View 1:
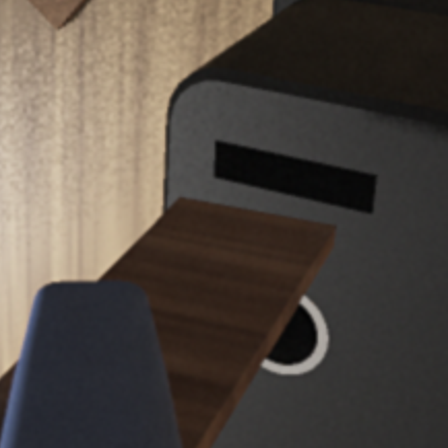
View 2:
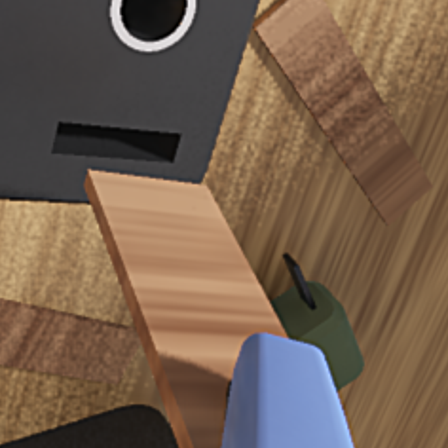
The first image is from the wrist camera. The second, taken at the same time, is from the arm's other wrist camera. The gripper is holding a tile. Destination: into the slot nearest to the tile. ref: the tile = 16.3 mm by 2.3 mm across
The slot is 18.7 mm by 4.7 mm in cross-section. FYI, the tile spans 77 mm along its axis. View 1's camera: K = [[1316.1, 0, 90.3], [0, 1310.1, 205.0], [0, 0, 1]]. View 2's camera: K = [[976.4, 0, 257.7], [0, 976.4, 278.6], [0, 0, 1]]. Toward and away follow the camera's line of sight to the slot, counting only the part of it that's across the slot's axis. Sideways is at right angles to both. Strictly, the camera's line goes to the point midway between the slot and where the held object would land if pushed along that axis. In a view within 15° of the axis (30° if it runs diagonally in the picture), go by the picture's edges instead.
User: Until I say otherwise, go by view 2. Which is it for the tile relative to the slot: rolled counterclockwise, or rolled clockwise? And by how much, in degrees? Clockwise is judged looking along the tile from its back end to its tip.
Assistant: 0°
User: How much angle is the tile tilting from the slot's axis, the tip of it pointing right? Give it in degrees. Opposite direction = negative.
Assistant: 9
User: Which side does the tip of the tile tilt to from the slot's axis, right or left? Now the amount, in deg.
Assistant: 9° right
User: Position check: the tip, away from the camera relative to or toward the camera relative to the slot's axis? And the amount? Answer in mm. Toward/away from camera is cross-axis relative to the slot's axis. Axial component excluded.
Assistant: 1 mm toward
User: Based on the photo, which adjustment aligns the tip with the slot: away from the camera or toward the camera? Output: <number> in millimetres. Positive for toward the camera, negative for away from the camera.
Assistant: -1
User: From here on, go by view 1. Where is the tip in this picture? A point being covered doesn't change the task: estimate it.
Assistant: [256, 220]
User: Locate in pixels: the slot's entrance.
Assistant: [292, 176]
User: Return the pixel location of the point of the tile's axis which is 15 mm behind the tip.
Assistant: [212, 274]
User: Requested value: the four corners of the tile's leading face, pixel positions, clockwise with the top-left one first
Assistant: [180, 196], [336, 224], [334, 246], [178, 216]
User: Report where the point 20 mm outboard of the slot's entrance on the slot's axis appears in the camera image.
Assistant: [216, 250]
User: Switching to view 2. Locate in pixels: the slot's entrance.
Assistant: [118, 143]
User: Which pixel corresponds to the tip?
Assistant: [146, 184]
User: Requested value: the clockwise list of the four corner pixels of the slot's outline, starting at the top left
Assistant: [58, 121], [182, 133], [173, 163], [51, 153]
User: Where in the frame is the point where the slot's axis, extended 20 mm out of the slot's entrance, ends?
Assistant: [176, 214]
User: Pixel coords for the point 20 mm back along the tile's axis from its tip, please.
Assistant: [188, 278]
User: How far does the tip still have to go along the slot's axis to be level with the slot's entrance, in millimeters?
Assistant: 12 mm
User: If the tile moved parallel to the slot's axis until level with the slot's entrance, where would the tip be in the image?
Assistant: [112, 143]
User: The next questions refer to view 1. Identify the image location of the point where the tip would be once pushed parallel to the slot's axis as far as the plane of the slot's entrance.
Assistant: [299, 177]
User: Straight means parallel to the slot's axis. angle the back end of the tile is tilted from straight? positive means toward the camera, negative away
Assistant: +8°
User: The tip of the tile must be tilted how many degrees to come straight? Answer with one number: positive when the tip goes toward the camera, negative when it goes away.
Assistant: +8°
